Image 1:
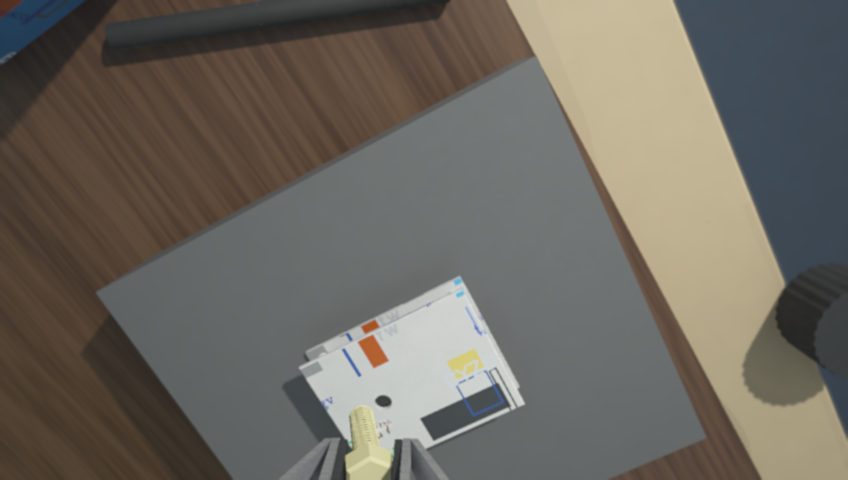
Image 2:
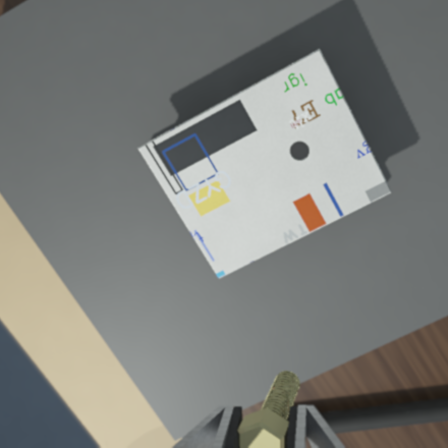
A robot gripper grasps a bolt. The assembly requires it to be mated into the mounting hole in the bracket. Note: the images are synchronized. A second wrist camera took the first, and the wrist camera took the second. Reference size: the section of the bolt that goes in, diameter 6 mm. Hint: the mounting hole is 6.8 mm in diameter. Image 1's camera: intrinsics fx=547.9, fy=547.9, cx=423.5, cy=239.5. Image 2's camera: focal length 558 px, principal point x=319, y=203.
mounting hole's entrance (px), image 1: x=383, y=402
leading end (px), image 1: x=361, y=415
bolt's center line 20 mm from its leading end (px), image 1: x=369, y=472
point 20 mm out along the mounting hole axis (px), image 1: x=379, y=435
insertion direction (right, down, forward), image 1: [0.00, -0.27, 0.96]
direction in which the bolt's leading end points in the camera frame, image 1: [-0.19, -0.27, 0.94]
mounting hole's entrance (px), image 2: x=299, y=151
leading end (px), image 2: x=287, y=381
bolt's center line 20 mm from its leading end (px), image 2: x=263, y=438
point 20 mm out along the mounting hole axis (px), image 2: x=297, y=163
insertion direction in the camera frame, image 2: [0.00, -0.27, 0.96]
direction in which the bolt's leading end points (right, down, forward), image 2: [0.19, -0.27, 0.95]
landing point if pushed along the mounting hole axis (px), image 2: x=298, y=265
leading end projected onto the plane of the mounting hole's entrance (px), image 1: x=382, y=302
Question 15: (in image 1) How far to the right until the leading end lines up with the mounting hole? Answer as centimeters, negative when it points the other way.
0.57
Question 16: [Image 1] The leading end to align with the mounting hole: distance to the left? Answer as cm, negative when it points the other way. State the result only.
-0.57
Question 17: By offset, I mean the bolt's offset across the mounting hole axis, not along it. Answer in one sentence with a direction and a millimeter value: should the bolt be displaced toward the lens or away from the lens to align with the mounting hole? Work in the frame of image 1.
It should be displaced 40.9 mm away from the lens.
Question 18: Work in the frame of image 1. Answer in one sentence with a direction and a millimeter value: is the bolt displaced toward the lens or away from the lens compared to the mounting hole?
It is displaced 40.9 mm toward the lens.
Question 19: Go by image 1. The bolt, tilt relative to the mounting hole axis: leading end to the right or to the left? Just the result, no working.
left
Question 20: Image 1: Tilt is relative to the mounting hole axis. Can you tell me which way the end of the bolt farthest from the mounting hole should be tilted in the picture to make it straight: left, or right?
Left
